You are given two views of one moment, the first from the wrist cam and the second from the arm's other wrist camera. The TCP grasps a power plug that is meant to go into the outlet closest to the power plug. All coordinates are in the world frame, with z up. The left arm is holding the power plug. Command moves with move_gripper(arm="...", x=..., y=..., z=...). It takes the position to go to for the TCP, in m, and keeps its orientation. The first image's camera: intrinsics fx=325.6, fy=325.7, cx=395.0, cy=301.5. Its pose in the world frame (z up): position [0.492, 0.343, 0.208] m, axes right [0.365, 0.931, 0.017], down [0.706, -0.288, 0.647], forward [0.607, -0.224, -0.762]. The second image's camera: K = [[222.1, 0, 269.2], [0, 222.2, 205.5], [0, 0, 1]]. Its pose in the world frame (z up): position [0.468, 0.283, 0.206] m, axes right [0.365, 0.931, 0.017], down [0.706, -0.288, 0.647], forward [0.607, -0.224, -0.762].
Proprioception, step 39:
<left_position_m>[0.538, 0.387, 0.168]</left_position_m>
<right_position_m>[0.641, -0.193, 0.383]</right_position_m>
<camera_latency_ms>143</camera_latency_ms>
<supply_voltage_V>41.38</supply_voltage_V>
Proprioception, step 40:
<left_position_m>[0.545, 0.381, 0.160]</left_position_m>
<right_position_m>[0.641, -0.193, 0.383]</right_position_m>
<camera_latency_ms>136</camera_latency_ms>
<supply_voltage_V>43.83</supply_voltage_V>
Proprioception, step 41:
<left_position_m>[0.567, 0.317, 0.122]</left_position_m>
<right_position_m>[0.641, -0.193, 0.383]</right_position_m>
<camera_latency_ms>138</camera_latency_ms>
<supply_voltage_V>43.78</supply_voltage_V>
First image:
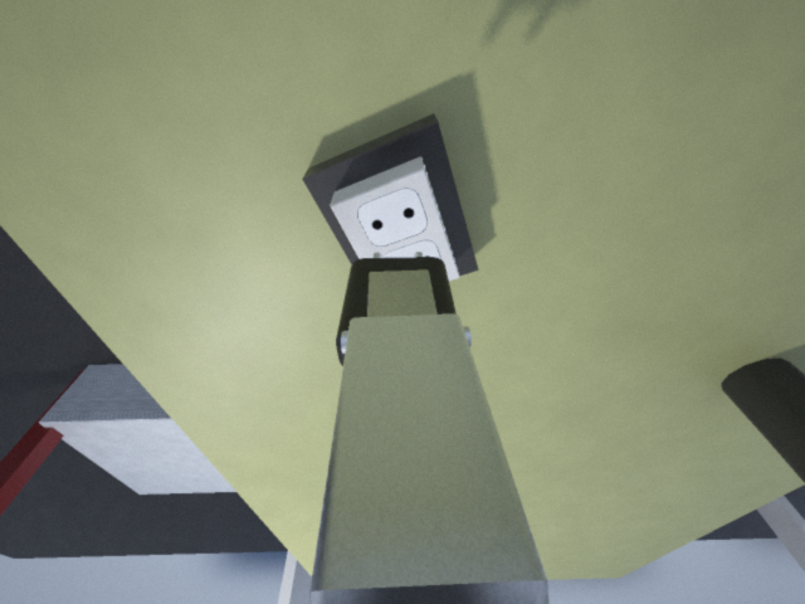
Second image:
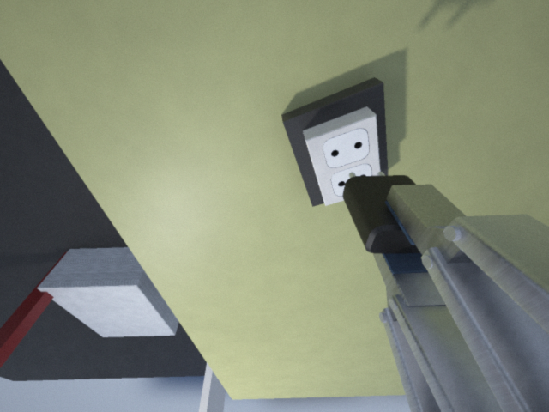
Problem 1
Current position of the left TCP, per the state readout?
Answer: [0.567, 0.317, 0.122]

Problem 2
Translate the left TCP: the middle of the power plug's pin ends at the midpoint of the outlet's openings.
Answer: move_gripper(arm="left", x=0.567, y=0.315, z=0.083)

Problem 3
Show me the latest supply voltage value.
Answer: 43.78 V

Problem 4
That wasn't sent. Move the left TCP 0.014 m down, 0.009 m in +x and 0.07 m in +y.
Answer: move_gripper(arm="left", x=0.576, y=0.387, z=0.108)
